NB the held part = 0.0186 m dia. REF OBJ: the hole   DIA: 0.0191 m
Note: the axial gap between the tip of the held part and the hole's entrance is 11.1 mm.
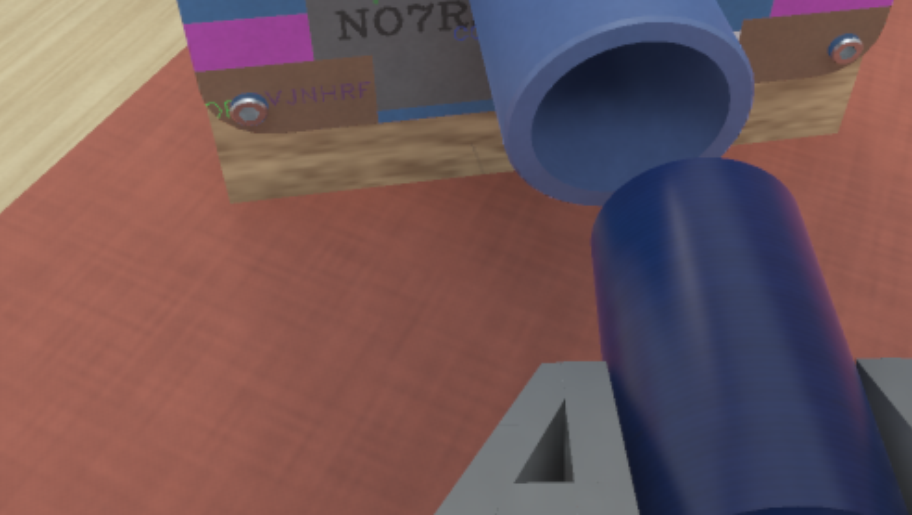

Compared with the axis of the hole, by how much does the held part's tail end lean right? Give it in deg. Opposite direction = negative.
-7

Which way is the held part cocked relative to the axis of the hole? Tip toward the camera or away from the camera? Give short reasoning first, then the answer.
If it were straight, the held part would be seen about 54° from end-on
It's seen about 45° from end-on
Its tail end leans 54 - 45 = 9° toward the camera, so its tip points away from the camera
=> away

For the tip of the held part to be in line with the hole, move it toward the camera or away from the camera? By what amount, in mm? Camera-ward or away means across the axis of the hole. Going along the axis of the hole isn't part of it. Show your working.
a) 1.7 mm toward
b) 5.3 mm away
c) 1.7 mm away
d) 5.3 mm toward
Tip at [695, 239], hole at [631, 121]
Gap along the axis ≈ 11.1 mm
Pushed straight in, it lands at [660, 150]
Its miss has a component of 37.4 px away from the camera
Scale that way ≈ 7.09 px/mm
Offset = 37.4 / 7.09 = 5.3 mm
=> d

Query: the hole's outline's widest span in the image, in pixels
205 px

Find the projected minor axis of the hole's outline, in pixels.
140 px

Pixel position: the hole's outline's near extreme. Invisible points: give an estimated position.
[603, 51]

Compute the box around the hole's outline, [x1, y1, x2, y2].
[531, 41, 730, 191]
